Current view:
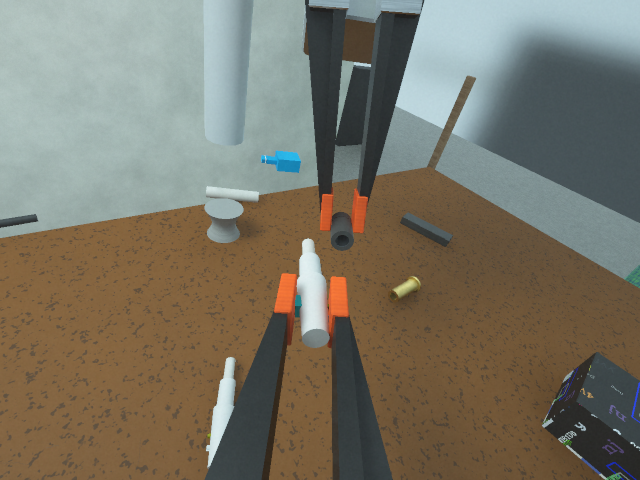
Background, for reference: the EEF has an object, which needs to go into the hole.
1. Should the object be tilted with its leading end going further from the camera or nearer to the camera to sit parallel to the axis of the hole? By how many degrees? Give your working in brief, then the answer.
If it were straight, the object would be seen about 32° from end-on
It's seen about 32° from end-on
Its rear end leans 32 - 32 = 0°
Answer: 0°
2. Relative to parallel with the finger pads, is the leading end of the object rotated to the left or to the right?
Left
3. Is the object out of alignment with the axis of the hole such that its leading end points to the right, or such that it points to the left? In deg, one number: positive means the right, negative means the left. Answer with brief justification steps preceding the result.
Leading end at (308, 243)
50 mm back along its center line: (313, 310)
If it were straight, that would be at (301, 310)
The difference has a component of 12.5 px to the right
At about 2.56 px/mm, that's 12.5 / 2.56 = 4.9 mm
Its rear end leans asin(4.9 / 50) = 6° that way, so its leading end points to the left
Answer: -6
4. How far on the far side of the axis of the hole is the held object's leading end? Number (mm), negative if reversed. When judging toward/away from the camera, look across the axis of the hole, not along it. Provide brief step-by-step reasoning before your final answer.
Leading end at (308, 243), hole at (342, 241)
Gap along the axis ≈ 6.8 mm
Pushed straight in, it lands at (308, 237)
Its miss has a component of 3.5 px nearer to the camera
Scale that way ≈ 1.59 px/mm
Offset = 3.5 / 1.59 = 2.2 mm
Answer: -2.2
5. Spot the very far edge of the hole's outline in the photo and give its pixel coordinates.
(342, 246)
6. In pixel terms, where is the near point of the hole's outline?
(342, 235)
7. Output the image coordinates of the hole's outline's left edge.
(335, 240)
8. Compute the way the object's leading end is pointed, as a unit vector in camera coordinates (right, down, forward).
[-0.07, -0.53, 0.85]
